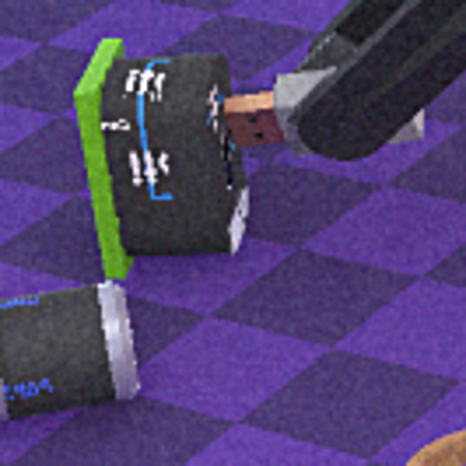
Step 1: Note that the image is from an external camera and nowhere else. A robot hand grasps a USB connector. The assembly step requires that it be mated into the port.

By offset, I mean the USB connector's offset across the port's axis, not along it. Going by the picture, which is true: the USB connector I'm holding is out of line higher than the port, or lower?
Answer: higher
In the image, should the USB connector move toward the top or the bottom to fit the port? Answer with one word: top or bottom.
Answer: bottom
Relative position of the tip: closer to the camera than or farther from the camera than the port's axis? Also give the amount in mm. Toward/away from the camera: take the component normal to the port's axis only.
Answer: Can't tell exactly from this view: probably between 4.0 mm closer and 11.0 mm farther. I'd look again from closer, or from another side.
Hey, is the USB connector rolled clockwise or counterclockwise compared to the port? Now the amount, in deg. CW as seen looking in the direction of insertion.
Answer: Unclear from this view: probably between 7 degrees counterclockwise and 37 degrees counterclockwise. A closer look or another angle would help.
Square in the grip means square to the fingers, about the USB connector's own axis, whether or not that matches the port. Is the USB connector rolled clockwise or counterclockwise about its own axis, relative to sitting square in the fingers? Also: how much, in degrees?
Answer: Hard to tell from this view: probably between 8 degrees clockwise and 22 degrees counterclockwise. A closer look or another angle would help.
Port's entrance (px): (227, 157)
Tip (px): (230, 123)
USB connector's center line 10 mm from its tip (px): (275, 117)
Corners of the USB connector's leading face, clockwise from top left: (223, 97), (239, 132), (237, 148), (222, 113)
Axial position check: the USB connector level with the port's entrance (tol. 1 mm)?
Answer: Yes
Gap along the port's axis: 0.7 mm
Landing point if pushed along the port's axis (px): (227, 123)
